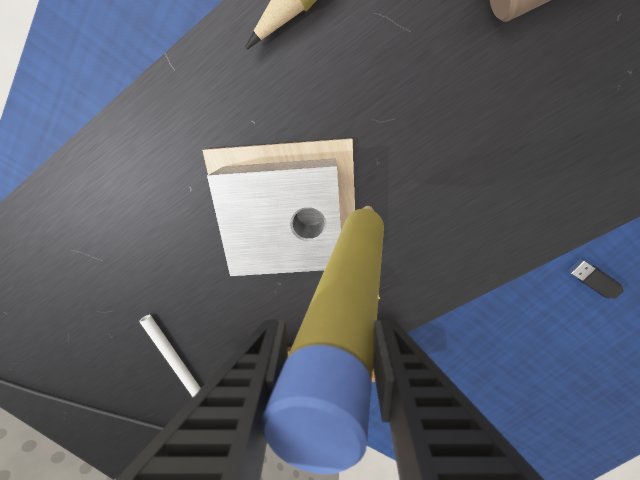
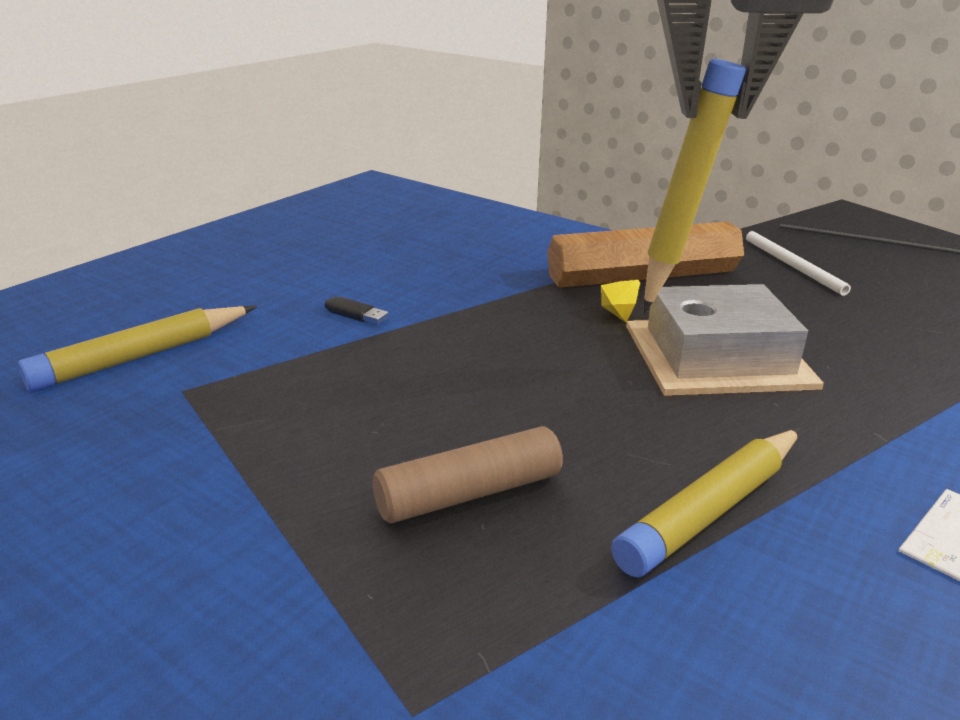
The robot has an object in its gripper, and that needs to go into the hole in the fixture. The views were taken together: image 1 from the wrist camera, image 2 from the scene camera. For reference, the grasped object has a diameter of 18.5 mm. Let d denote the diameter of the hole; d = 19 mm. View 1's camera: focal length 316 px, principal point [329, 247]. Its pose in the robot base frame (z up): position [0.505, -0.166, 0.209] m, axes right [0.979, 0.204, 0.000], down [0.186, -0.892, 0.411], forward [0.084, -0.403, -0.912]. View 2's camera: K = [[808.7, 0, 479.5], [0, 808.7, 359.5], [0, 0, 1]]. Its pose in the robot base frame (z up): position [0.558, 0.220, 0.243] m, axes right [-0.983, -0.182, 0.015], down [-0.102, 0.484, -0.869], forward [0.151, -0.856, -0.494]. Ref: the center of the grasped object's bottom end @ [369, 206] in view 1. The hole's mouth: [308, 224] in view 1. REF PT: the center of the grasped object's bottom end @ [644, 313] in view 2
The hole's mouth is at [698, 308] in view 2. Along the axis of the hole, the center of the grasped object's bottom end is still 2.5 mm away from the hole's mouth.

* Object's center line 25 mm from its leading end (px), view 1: [365, 220]
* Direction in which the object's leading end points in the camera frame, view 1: [0.18, -0.40, 0.90]
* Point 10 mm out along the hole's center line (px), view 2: [700, 292]
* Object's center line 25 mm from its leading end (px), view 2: [657, 274]
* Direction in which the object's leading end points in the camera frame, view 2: [-0.20, 0.85, 0.49]
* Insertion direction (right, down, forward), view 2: [-0.01, 0.87, 0.49]
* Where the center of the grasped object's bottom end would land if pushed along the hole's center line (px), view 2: [644, 317]
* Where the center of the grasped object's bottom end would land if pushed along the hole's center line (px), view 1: [368, 204]

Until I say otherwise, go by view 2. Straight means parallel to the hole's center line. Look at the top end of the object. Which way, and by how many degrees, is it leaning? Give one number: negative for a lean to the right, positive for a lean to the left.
-10°

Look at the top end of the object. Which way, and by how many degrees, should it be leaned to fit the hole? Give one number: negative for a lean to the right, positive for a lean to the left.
+10°

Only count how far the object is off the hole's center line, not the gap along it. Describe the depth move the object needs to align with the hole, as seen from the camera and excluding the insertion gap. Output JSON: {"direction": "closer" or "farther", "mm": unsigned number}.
{"direction": "farther", "mm": 22}

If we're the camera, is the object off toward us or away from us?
toward us

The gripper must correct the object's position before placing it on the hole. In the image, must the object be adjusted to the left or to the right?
To the right

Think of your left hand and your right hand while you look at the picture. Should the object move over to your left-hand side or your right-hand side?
It should move over to the right-hand side.

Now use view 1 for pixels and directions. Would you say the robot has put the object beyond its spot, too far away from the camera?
No

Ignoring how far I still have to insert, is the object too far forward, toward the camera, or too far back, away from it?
It's too far forward.

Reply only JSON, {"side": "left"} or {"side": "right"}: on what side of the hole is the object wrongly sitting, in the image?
{"side": "right"}

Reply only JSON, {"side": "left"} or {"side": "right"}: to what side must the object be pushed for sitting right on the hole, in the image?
{"side": "left"}
